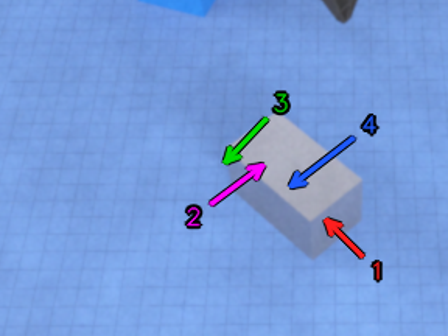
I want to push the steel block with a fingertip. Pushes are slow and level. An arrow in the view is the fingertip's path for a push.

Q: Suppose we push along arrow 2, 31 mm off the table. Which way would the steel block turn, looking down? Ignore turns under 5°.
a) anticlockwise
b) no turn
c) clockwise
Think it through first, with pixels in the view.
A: The push goes from [211, 203] to [262, 165].
In the view, it goes mostly right.
The center of mass is at [294, 185]. Projected to the push's height, it's at [294, 178].
The push's line passes above the center of mass.
Pushing right, above the center of mass, turns it clockwise.
Answer: c
